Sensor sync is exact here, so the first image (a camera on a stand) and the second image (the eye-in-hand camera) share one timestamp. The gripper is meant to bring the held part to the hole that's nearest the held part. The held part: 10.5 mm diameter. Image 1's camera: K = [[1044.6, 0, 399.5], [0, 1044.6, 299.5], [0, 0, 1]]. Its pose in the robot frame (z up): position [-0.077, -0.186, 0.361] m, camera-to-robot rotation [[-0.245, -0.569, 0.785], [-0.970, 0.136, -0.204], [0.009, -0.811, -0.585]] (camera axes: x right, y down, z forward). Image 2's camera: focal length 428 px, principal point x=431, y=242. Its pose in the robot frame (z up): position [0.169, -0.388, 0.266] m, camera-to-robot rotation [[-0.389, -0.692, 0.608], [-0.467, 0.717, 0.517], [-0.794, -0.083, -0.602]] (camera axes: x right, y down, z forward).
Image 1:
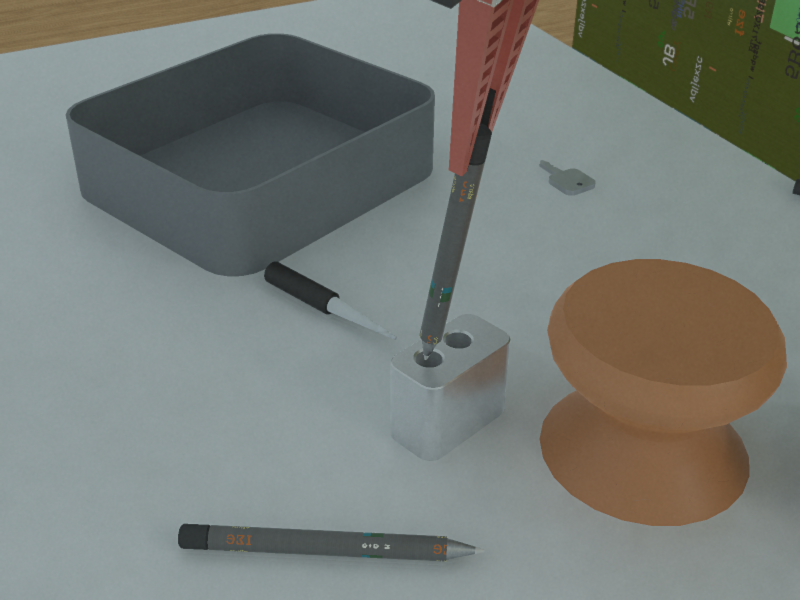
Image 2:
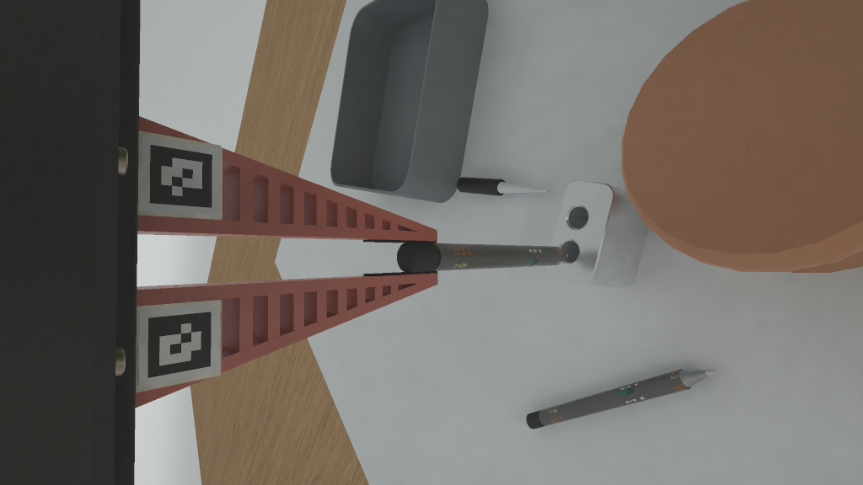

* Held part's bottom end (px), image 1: x=425, y=359
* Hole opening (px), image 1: x=429, y=357
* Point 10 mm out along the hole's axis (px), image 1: x=429, y=340
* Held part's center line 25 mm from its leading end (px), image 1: x=434, y=322
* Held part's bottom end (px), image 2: x=567, y=255
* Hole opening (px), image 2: x=568, y=251
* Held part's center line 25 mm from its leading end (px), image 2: x=546, y=255
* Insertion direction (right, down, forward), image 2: [0.79, 0.08, 0.60]
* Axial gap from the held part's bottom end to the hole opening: 0.0003 m
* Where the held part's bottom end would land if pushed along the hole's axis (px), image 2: x=567, y=255
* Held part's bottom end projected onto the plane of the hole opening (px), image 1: x=425, y=359
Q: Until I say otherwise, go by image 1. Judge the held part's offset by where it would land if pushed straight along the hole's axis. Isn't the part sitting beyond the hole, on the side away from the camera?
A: No
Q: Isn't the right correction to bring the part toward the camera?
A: No
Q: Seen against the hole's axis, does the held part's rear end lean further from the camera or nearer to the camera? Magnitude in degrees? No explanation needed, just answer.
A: 9° nearer
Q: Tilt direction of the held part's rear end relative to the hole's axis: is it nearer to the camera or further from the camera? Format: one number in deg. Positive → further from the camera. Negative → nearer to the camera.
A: -9
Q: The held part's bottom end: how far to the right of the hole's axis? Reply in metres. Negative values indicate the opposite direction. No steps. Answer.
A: -0.0016
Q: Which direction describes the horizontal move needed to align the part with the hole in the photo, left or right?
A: Right
